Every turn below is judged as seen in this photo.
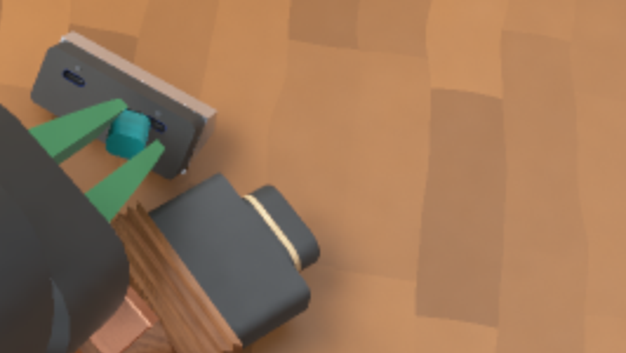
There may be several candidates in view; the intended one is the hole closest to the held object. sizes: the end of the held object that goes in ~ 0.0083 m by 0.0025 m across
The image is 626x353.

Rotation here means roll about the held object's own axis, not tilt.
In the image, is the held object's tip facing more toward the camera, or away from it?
Away

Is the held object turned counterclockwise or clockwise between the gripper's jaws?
Counterclockwise
